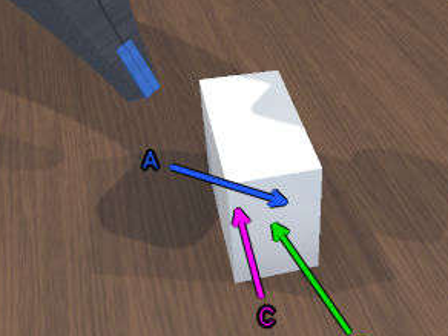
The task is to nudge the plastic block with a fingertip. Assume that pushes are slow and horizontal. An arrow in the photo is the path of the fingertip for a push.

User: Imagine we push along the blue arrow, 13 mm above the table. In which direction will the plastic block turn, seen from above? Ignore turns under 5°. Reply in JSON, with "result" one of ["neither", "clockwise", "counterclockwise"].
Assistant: {"result": "clockwise"}
